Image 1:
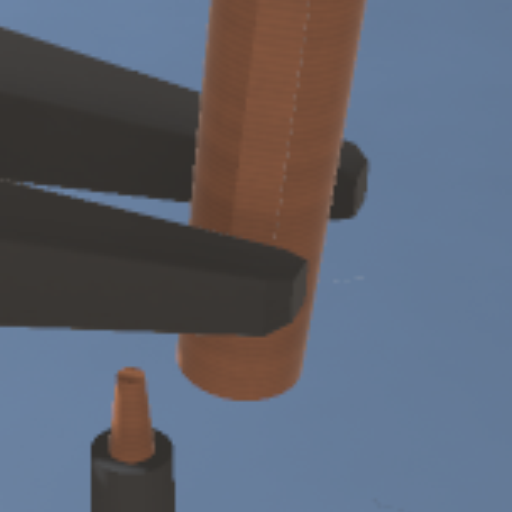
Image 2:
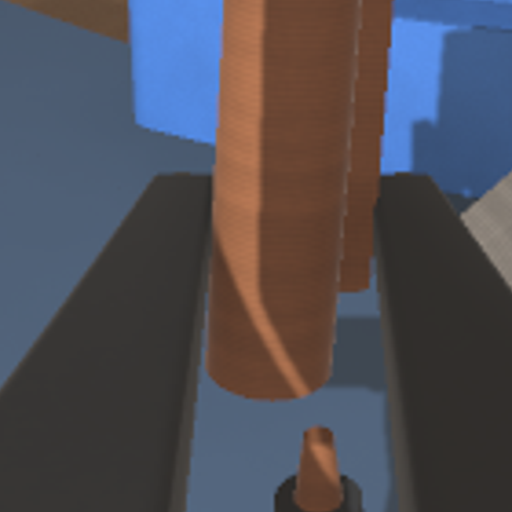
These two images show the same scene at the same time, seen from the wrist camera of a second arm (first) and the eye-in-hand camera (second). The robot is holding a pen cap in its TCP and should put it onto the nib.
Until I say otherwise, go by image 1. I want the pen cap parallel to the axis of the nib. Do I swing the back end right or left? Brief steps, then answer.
Leading end at [239, 362]
20 mm back along its center line: [269, 139]
If it were straight, that would be at [248, 124]
The difference has a component of 19.6 px right
At about 14.21 px/mm, that's 19.6 / 14.21 = 1.4 mm
Its back end leans asin(1.4 / 20) = 4° that way, so its leading end points left
Answer: left
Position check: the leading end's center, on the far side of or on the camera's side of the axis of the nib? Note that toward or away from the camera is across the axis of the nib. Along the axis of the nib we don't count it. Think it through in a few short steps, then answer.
Image 1: leading end at [239, 362], nib at [130, 375]
Image 2: leading end at [267, 369], nib at [318, 435]
Let g be the gap along the axis, d the offset away from image 1's camera, and s the offset to the right in image 1
s ≈ 8.6 mm
In image 1 it looks 0.9 mm out along the axis: 0.83 g + 0.55 d - 0.02 s = 0.9
In image 2 it looks -4.0 mm across the axis (right is positive): -0.93 d - 0.36 s = -4.0
Solving: g = 0.6 mm, d = 1.0 mm
Answer: far side
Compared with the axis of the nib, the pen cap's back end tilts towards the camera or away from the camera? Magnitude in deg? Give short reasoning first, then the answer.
Leading end at [239, 362]
20 mm back along its center line: [269, 139]
If it were straight, that would be at [248, 124]
The difference has a component of 12.0 px towards the camera
At about 6.09 px/mm, that's 12.0 / 6.09 = 2.0 mm
Its back end leans asin(2.0 / 20) = 6° that way, so its leading end points away from the camera
Answer: 6° towards
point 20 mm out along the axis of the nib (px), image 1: [127, 138]
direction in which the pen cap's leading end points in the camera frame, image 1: [-0.08, 0.71, 0.70]
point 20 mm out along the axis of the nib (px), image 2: [318, 229]
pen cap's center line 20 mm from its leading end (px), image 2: [282, 157]
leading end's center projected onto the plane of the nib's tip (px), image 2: [268, 375]
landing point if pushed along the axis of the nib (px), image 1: [239, 369]
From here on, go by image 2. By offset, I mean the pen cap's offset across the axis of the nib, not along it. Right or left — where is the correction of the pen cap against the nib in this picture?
Right
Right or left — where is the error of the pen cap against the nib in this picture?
Left
